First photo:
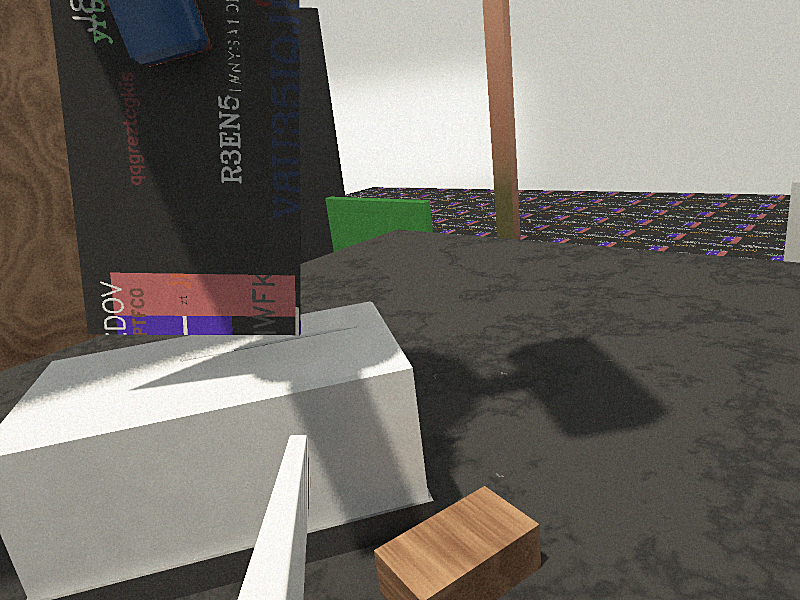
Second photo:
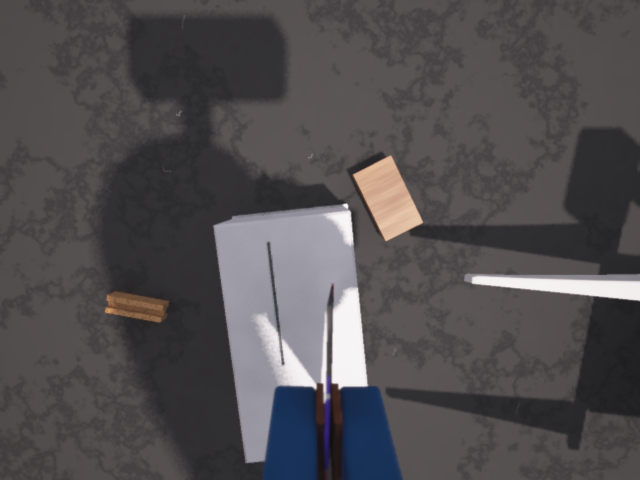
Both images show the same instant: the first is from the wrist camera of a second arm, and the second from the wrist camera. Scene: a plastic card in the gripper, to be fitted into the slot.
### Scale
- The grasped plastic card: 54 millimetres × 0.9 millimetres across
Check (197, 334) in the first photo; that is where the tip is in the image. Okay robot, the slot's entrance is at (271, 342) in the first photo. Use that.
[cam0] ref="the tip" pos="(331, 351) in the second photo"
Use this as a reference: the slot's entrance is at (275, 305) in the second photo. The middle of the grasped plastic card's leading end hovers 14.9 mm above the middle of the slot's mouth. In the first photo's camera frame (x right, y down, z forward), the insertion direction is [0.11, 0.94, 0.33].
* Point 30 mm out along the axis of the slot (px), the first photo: (252, 250)
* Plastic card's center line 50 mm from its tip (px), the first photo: (185, 138)
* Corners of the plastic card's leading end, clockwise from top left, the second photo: (331, 286), (334, 286), (331, 417), (329, 417)
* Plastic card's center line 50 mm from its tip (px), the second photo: (329, 388)
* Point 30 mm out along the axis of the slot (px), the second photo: (266, 327)
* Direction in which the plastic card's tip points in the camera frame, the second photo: [0.04, 0.05, 1.00]
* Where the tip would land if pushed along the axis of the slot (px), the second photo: (331, 338)
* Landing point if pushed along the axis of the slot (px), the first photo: (209, 384)
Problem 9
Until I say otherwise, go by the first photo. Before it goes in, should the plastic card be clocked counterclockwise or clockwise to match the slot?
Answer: counterclockwise
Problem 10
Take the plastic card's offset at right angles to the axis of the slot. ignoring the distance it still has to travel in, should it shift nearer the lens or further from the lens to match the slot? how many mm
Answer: further from the lens, 20 mm
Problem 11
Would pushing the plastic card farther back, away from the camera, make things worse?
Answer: No
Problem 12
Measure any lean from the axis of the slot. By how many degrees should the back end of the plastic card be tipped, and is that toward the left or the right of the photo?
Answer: 10°, toward the left.
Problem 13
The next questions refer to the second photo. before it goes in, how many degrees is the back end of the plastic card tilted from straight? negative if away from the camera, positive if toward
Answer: +9°
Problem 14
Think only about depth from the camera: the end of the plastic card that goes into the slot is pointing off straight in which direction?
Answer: Away from the camera
